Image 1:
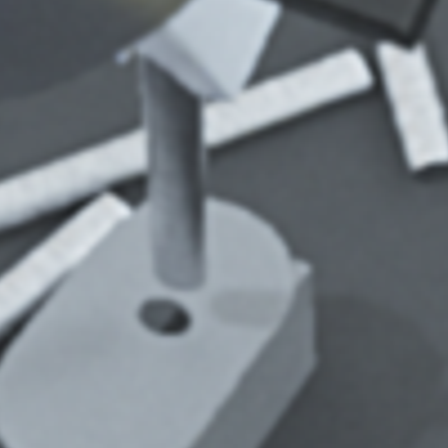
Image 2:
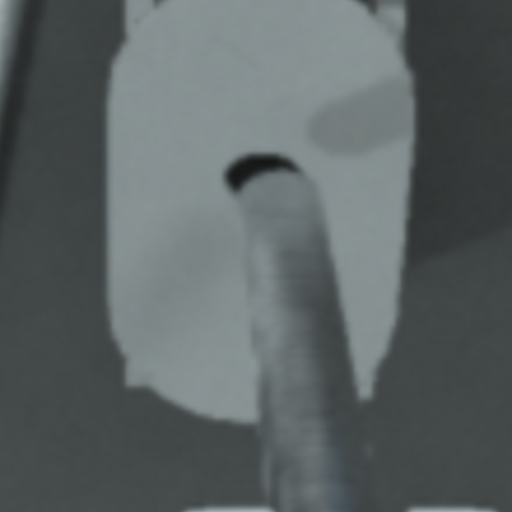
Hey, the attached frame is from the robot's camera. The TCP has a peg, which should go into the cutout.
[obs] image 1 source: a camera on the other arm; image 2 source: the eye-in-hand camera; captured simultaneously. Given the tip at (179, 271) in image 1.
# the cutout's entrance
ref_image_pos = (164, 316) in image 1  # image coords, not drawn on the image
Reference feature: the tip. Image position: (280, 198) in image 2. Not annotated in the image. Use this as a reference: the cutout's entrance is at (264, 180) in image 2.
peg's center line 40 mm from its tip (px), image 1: (174, 119)
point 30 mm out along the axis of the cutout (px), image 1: (146, 199)
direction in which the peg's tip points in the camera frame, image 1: [-0.08, 0.50, 0.86]
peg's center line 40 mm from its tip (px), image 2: (310, 417)
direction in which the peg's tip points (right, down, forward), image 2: [-0.09, -0.61, 0.79]
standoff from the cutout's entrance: 10.1 mm
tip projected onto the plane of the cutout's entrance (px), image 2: (283, 159)
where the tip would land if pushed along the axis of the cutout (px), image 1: (184, 309)
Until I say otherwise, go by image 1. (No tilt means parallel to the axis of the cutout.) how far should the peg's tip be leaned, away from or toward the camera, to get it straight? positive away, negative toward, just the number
-5°
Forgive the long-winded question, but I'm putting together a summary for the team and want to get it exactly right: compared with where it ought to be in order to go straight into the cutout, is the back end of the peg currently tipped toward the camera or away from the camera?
Toward
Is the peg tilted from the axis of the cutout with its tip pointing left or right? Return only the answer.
left
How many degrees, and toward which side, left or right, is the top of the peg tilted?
3 degrees, right
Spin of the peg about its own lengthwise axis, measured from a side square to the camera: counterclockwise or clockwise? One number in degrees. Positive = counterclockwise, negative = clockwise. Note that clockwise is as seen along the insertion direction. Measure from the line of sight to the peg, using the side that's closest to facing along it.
-30
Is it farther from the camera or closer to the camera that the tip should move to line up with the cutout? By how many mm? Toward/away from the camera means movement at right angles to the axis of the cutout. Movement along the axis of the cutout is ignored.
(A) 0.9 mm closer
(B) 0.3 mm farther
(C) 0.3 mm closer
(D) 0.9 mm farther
A
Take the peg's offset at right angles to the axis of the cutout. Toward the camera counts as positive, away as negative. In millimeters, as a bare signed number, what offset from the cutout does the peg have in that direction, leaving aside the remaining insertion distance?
-0.9
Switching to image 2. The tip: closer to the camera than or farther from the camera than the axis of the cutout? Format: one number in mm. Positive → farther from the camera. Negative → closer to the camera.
-2.8
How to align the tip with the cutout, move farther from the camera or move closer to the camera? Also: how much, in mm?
farther, 2.8 mm
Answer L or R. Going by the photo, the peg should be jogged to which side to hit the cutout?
L
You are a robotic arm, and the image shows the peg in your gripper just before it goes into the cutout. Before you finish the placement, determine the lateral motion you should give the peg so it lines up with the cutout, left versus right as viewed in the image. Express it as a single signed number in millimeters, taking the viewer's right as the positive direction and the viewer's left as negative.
-1.9 mm
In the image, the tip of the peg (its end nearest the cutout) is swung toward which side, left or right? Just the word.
left
